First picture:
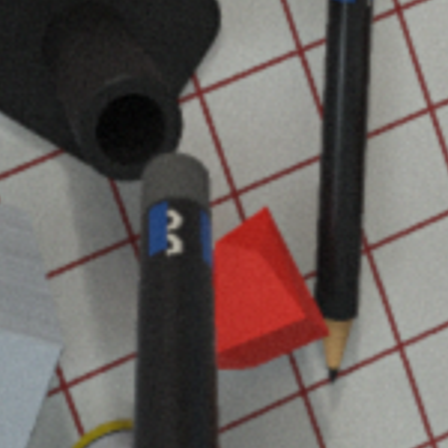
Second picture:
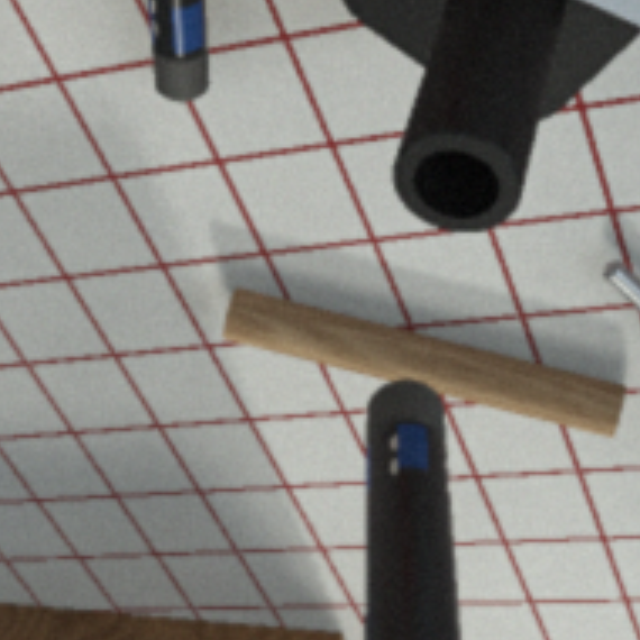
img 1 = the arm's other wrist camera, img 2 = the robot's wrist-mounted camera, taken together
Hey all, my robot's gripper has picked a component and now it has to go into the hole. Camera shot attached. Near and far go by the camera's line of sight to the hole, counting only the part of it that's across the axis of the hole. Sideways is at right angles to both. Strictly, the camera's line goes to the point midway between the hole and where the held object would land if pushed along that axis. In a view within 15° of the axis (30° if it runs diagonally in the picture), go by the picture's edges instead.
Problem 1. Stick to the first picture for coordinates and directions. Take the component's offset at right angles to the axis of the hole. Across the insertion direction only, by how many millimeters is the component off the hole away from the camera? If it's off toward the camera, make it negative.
-5.0 mm
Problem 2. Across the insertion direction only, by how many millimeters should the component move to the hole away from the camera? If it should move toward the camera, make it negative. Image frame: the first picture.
+5.0 mm
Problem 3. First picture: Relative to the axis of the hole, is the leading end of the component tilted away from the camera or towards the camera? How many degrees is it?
9 deg towards
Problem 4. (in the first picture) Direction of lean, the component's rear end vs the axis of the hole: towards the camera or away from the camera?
away
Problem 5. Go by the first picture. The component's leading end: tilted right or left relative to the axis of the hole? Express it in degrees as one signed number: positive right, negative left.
+19
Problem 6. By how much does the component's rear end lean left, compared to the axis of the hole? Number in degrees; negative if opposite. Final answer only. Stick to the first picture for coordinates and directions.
+19
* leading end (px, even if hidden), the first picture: [175, 176]
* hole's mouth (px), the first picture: [131, 129]
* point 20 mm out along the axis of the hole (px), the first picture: [156, 176]
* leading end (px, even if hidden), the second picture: [405, 408]
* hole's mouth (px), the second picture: [456, 185]
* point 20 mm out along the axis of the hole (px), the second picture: [426, 290]
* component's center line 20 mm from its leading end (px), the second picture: [408, 508]
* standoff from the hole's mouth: 34.2 mm
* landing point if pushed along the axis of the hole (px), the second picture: [457, 217]
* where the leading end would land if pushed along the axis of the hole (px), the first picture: [129, 94]
